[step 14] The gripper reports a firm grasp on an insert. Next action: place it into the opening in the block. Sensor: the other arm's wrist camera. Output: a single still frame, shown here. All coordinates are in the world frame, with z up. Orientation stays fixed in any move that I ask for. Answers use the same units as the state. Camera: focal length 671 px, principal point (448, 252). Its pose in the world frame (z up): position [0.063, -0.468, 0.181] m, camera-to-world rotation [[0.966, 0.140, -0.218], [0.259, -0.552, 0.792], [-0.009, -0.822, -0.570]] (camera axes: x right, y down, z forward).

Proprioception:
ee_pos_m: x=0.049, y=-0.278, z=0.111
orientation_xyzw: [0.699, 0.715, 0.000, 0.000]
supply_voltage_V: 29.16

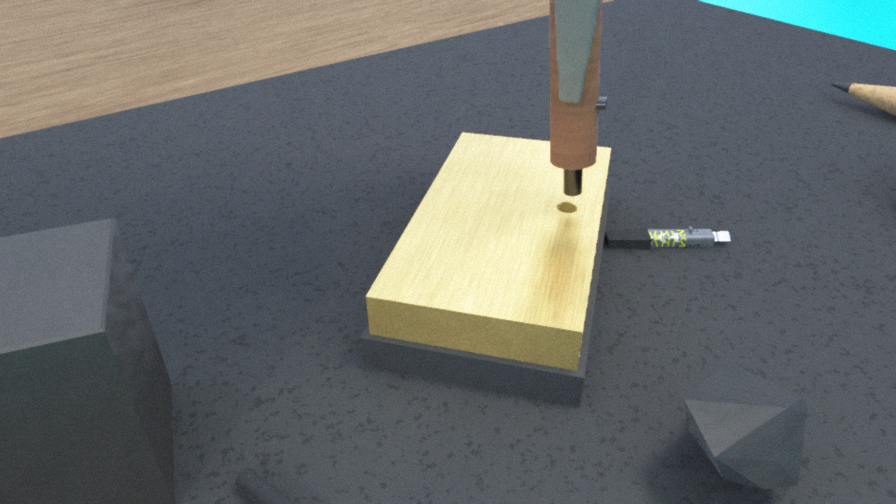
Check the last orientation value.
[0.699, 0.715, 0.000, 0.000]
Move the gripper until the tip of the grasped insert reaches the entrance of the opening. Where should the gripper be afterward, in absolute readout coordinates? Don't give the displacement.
x=0.048, y=-0.279, z=0.106
